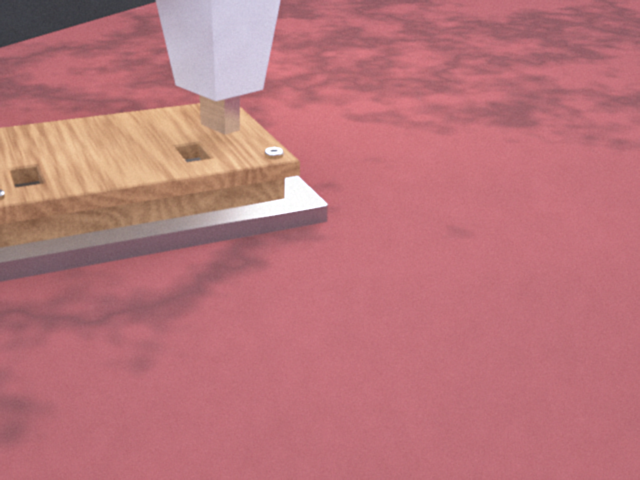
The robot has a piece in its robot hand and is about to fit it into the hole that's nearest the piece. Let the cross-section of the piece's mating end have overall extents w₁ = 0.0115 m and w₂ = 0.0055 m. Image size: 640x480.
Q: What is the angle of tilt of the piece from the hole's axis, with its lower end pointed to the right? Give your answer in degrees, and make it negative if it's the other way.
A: -1
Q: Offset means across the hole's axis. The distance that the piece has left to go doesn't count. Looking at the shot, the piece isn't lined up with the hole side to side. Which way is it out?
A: Right
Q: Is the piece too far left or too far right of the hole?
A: right
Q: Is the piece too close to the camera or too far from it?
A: Too far
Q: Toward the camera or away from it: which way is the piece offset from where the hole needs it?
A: Away
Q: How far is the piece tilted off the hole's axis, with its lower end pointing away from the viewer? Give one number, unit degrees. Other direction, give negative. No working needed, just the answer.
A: 0
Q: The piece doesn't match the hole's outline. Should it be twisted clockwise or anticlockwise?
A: clockwise
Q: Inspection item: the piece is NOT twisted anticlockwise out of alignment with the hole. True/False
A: False
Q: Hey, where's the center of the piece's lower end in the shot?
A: (220, 127)
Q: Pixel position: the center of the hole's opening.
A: (193, 151)
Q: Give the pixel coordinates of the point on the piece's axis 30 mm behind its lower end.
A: (217, 24)
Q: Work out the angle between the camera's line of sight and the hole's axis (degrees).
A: 69°
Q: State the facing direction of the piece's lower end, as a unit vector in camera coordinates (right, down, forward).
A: [-0.03, 0.89, 0.45]
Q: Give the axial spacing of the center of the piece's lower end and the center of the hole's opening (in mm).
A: 3.0 mm
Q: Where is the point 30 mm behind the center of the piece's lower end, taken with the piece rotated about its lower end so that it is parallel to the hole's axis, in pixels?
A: (215, 24)
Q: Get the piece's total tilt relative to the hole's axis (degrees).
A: 1°
